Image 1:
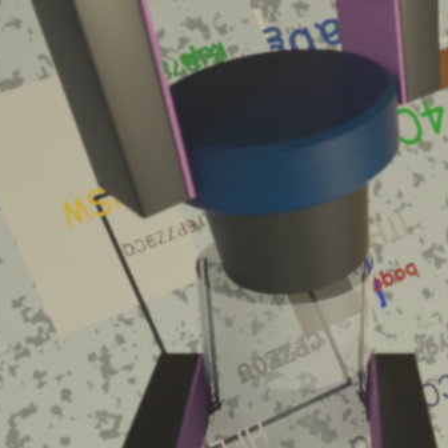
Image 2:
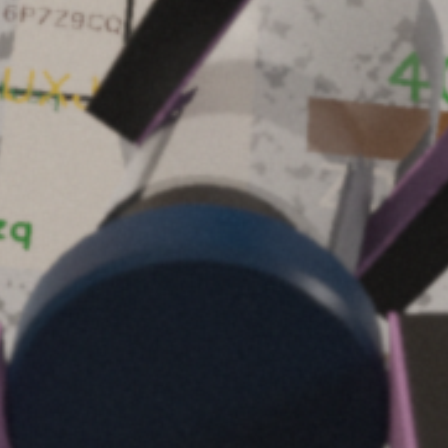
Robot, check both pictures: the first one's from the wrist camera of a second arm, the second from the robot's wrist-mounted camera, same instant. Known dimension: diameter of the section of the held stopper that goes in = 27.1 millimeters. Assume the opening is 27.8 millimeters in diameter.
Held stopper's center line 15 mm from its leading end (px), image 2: (201, 353)

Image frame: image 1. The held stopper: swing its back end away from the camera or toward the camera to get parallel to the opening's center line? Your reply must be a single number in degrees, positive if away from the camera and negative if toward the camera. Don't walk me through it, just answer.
5
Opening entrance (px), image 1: (284, 261)
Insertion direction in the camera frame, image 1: [0.00, 0.84, 0.54]
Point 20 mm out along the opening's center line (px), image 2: (178, 389)
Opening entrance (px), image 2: (212, 295)

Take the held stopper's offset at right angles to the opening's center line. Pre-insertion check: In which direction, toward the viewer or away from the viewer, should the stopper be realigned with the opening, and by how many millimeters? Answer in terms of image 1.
Away from the viewer, 2.5 mm

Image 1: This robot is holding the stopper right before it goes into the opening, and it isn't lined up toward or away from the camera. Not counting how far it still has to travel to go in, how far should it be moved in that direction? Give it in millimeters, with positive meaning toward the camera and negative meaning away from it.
-2.5 mm
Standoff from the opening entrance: 2.9 mm
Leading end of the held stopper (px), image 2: (204, 283)
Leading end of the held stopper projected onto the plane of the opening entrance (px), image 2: (209, 271)
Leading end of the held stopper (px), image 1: (295, 252)
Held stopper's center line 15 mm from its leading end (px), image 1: (281, 171)
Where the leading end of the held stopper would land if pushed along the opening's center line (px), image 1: (296, 267)
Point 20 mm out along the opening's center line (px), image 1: (281, 149)

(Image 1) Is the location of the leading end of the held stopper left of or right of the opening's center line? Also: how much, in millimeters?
1.9 mm right

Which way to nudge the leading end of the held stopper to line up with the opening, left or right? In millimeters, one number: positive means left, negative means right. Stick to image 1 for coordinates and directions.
1.9
